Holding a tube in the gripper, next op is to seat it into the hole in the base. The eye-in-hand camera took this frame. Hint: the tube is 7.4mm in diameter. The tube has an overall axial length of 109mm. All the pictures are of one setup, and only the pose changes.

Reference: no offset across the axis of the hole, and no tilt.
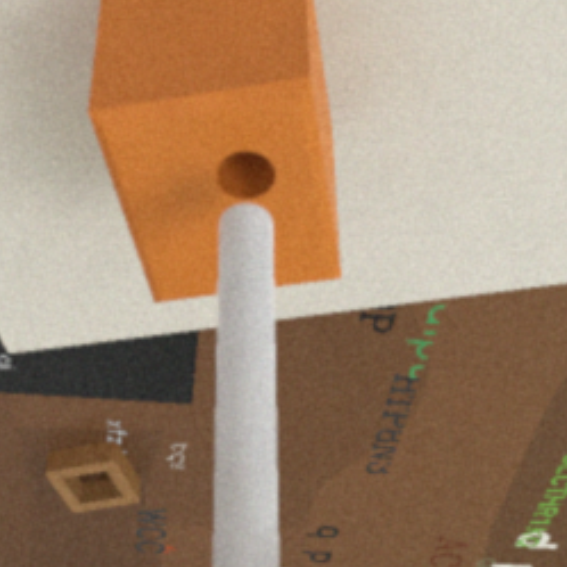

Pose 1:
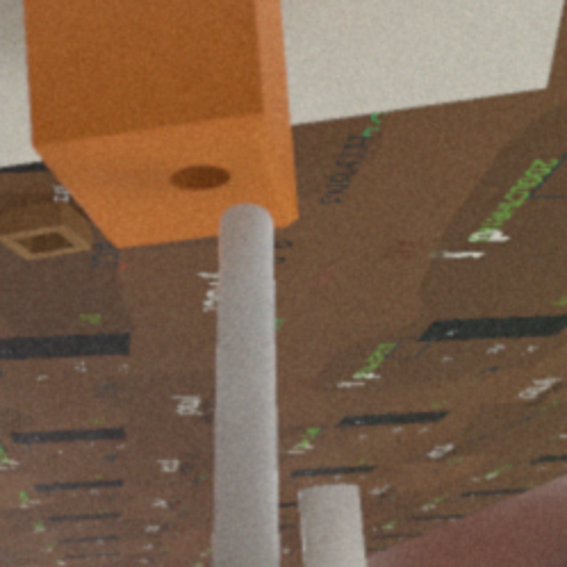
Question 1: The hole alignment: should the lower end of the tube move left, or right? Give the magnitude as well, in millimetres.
5.8 mm left
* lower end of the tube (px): [245, 224]
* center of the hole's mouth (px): [199, 178]

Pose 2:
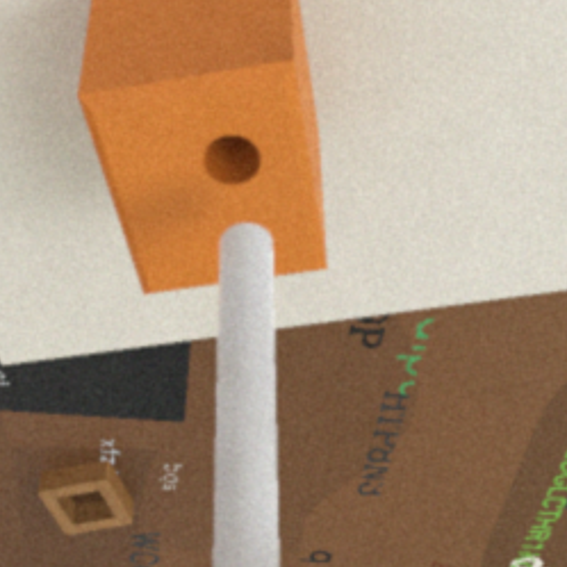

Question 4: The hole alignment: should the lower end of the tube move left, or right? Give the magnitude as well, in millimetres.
2.1 mm left
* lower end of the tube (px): [246, 244]
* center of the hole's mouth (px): [232, 160]

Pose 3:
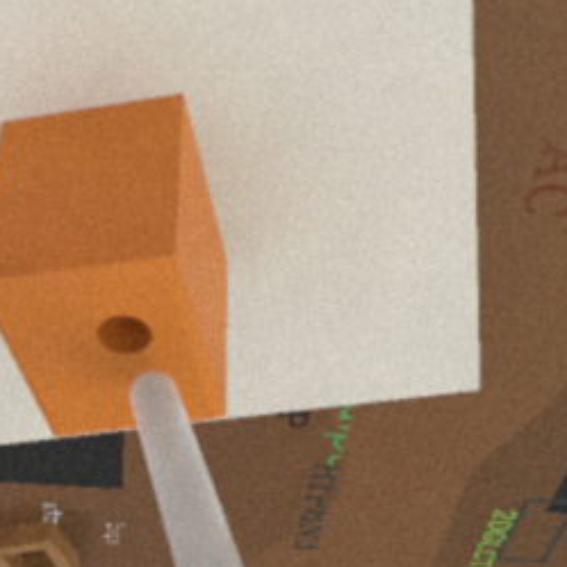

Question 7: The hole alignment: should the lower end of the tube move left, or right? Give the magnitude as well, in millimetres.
4.9 mm left
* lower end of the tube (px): [153, 394]
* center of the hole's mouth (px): [124, 335]

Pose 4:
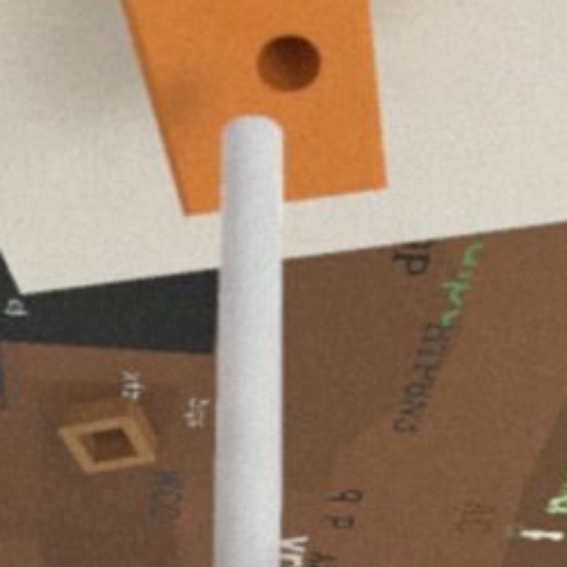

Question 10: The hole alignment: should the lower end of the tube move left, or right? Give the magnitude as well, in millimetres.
4.8 mm right
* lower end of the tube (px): [252, 134]
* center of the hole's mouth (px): [288, 64]

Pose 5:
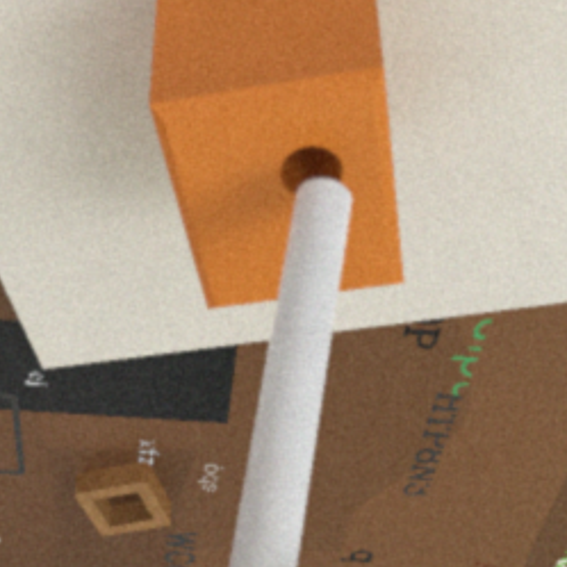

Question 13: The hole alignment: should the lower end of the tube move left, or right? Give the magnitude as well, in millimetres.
1.5 mm left
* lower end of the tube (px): [323, 198]
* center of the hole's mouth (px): [311, 172]

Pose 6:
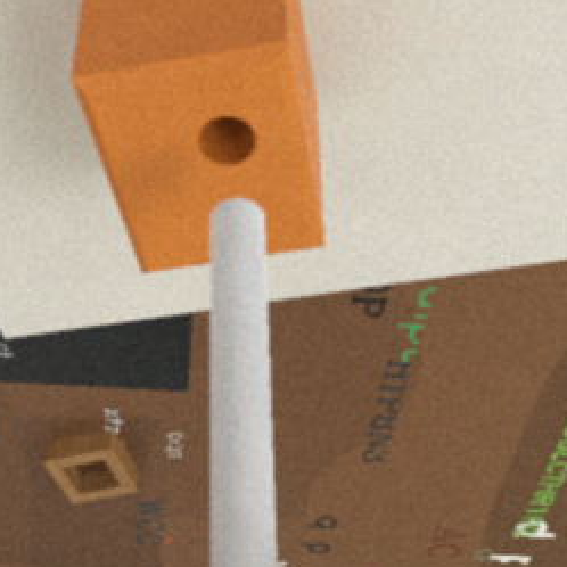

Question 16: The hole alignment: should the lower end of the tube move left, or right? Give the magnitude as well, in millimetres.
1.5 mm left
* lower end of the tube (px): [237, 219]
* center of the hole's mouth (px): [227, 141]

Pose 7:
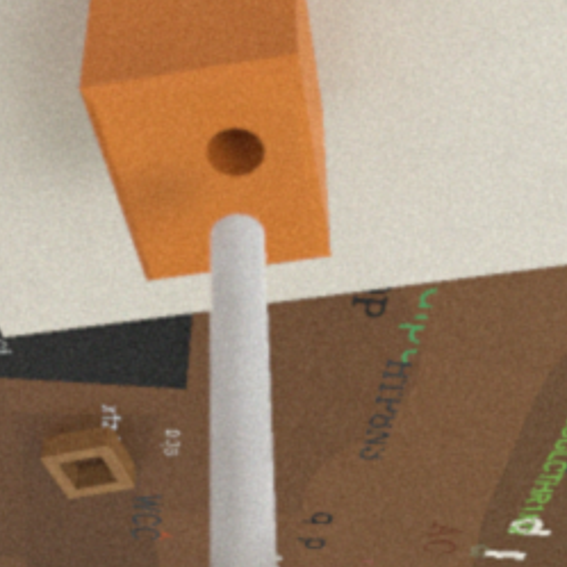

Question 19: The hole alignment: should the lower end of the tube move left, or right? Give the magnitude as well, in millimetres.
0.4 mm left
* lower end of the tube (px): [237, 235]
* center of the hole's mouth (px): [235, 152]
